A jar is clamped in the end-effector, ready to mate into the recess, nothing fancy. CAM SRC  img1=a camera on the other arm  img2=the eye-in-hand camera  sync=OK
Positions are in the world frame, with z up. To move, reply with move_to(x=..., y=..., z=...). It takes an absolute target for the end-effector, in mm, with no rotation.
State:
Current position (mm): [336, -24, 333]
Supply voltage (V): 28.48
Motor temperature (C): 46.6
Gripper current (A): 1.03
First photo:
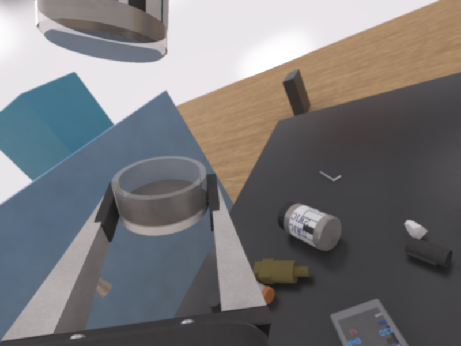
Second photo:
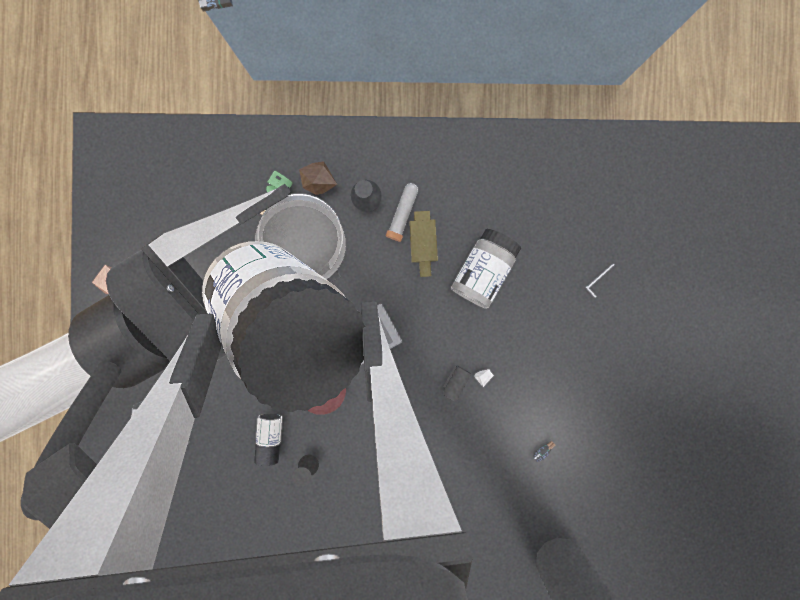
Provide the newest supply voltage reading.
28.48 V
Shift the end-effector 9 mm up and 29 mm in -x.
move_to(x=307, y=-24, z=342)
